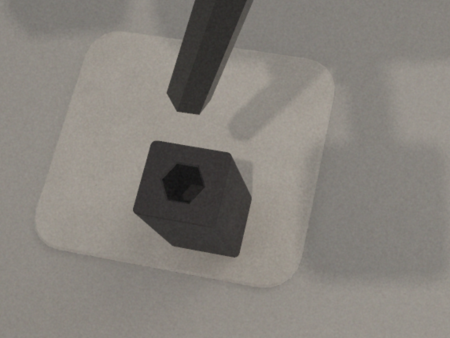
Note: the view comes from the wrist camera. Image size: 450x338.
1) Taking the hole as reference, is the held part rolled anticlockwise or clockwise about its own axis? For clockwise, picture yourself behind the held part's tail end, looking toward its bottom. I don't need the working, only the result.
anticlockwise
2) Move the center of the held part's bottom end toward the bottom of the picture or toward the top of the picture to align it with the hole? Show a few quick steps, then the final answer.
Bottom at (188, 97), hole at (182, 182)
Gap along the axis ≈ 35.2 mm
Pushed straight in, it lands at (215, 147)
Its miss has a component of 34.4 px toward the top of the picture
Scale that way ≈ 3.29 px/mm
Offset = 34.4 / 3.29 = 10.5 mm
Final answer: down
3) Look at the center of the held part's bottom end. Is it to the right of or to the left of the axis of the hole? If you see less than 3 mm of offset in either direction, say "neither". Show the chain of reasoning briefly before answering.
Bottom at (188, 97), hole at (182, 182)
Gap along the axis ≈ 35.2 mm
Pushed straight in, it lands at (215, 147)
Its miss has a component of 31.3 px to the right
Scale that way ≈ 3.44 px/mm
Offset = 31.3 / 3.44 = 9.1 mm
Final answer: right
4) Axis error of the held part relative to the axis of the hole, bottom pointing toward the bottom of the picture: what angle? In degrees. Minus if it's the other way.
6
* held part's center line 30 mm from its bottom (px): (215, 25)
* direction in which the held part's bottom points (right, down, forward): [-0.33, 0.38, 0.86]
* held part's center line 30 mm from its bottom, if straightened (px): (155, 34)
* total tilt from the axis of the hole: 23 degrees
